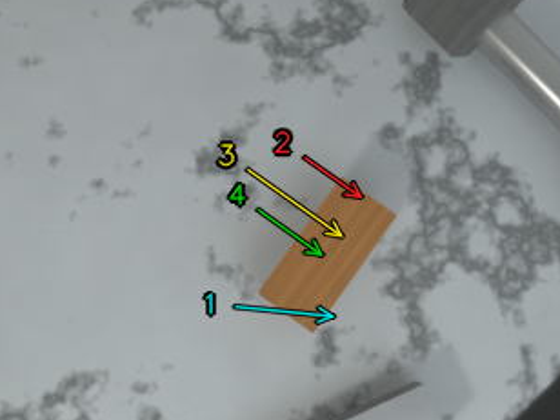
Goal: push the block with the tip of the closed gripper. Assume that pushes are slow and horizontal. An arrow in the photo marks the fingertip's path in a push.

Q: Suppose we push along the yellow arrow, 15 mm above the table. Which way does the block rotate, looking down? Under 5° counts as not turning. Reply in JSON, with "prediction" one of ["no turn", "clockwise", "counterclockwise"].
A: {"prediction": "clockwise"}
